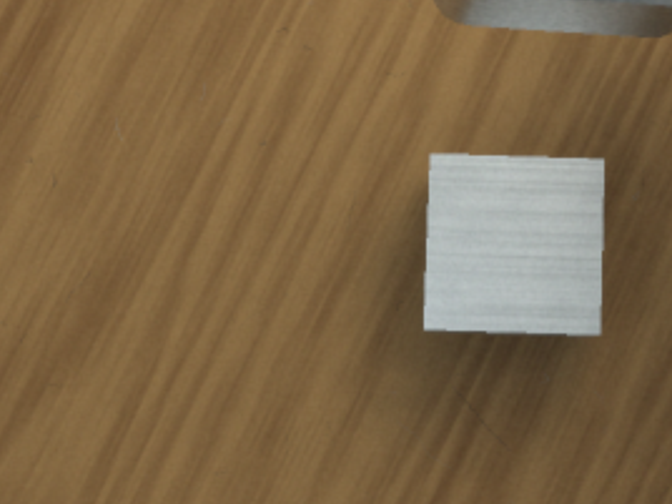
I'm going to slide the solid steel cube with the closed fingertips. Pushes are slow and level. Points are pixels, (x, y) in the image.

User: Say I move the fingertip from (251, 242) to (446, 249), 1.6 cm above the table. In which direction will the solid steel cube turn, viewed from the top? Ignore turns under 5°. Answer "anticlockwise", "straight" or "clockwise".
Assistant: straight
